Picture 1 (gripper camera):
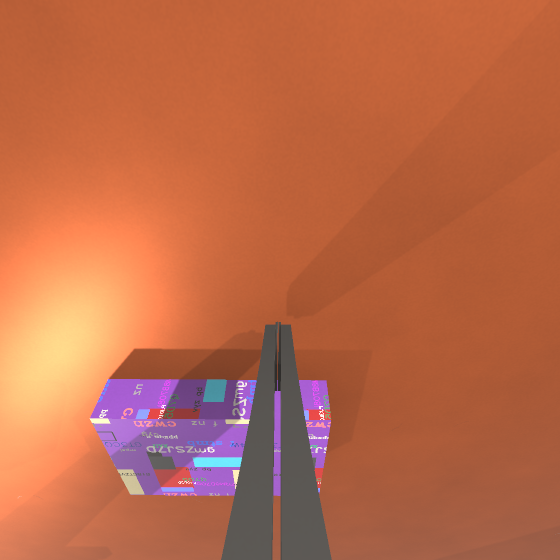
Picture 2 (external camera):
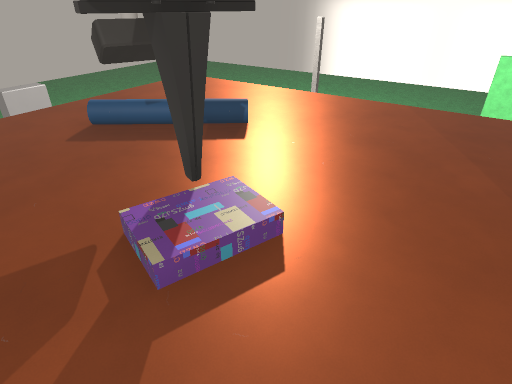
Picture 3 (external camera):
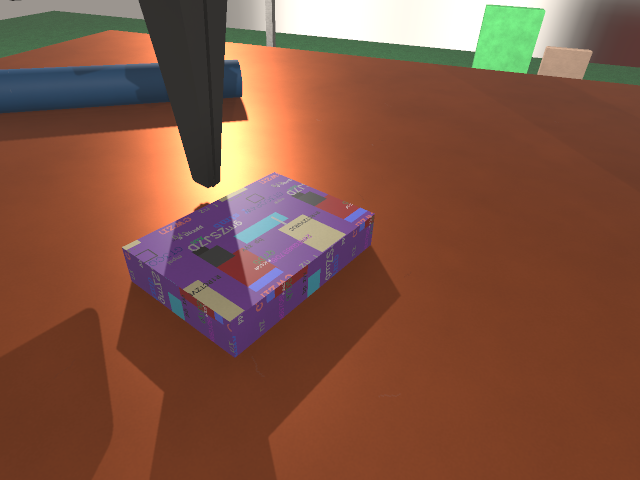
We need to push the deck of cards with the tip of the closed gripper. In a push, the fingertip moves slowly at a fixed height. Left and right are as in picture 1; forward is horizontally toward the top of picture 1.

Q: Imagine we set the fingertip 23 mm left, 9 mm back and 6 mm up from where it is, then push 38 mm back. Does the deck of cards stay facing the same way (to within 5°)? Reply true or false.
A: true
